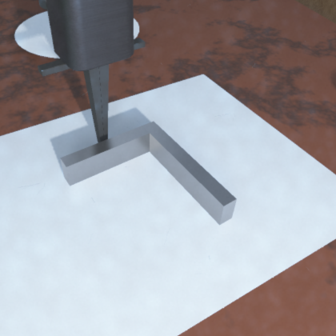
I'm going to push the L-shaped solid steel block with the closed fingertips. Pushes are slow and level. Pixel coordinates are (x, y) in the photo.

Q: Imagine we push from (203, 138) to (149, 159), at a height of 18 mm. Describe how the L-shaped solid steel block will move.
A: It slides along with almost no turn.
